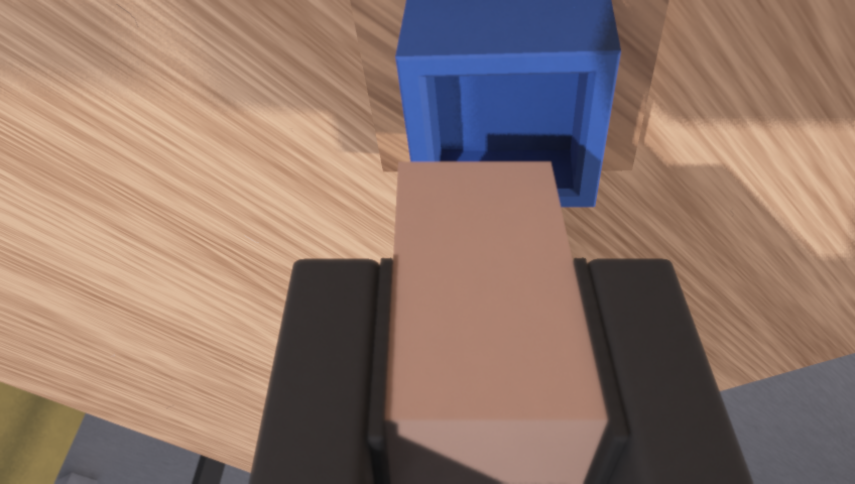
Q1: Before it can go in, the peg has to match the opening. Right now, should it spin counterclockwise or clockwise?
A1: counterclockwise
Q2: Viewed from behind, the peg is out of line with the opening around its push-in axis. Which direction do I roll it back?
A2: Counterclockwise
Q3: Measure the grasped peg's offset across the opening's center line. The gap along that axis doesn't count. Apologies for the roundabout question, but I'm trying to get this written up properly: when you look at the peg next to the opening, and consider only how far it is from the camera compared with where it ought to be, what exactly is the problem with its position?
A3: It's too far from the camera
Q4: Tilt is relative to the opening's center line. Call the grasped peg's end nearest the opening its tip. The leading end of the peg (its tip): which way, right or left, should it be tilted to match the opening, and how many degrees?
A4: Right, 5°
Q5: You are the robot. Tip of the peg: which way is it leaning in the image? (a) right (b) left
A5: b
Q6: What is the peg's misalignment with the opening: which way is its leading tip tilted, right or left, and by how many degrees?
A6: Left, 5 degrees
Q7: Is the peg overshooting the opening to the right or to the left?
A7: left
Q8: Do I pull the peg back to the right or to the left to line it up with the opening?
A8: right
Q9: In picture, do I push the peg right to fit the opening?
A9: Yes
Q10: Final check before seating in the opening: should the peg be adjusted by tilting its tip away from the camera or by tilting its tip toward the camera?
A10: It should be adjusted by tilting its tip 5° toward the camera.
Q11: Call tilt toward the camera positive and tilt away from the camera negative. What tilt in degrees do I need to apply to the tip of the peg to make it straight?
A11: +5°
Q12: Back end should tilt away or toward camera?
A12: away
